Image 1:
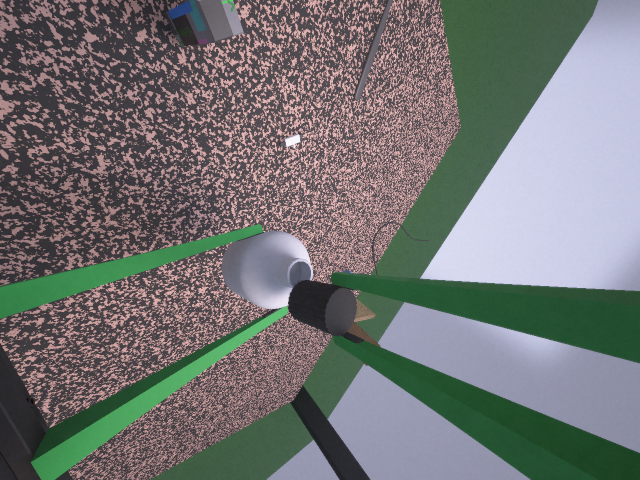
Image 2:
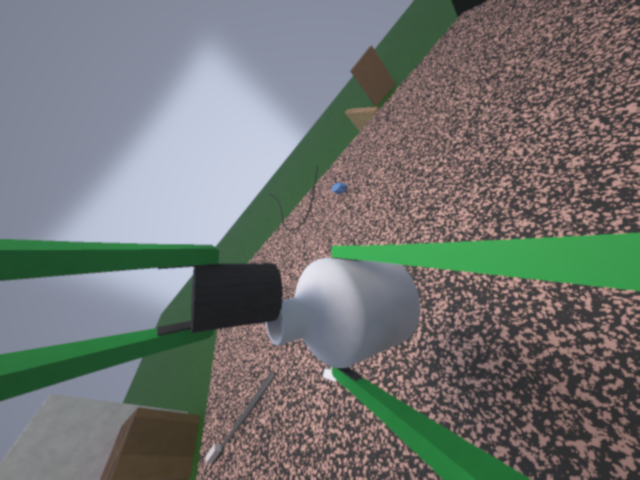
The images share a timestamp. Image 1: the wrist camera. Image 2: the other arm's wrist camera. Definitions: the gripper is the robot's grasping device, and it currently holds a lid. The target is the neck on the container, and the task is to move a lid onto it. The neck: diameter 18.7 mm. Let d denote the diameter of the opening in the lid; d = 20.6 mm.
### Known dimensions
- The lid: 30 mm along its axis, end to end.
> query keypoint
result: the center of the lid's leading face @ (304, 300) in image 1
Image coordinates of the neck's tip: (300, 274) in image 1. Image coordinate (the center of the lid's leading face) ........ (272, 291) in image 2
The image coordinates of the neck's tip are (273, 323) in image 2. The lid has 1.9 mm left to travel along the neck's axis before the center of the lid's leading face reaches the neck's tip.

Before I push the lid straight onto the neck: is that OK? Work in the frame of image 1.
Not yet. Swing the lid's back end 6 deg to the near side, pivoting on its leading end. Shift the lid 14.0 mm toward the top of the picture and 6.6 mm to the near side. Then push it straight on.
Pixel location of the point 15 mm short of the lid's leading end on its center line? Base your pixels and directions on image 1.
(321, 305)
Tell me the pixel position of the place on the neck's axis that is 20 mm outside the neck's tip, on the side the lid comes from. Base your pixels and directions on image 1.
(320, 277)
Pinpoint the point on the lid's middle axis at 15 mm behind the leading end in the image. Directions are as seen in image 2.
(235, 294)
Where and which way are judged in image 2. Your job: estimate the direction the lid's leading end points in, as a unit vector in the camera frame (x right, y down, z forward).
[0.86, 0.04, 0.51]
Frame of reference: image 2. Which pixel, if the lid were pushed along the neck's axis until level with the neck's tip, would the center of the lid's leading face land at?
(276, 290)
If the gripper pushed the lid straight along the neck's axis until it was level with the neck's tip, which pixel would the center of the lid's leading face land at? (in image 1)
(302, 299)
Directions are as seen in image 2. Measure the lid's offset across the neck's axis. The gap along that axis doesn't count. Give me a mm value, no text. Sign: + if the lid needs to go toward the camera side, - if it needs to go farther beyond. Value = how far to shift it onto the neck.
-7.9
